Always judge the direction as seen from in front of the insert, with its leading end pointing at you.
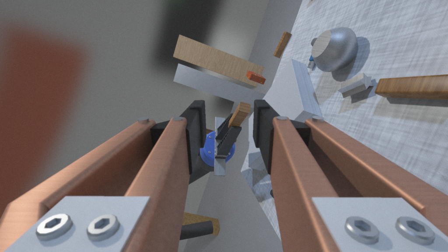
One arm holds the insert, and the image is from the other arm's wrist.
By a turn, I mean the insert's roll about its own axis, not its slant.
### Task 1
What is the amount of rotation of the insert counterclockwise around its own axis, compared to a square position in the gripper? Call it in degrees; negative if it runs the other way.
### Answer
-10.0
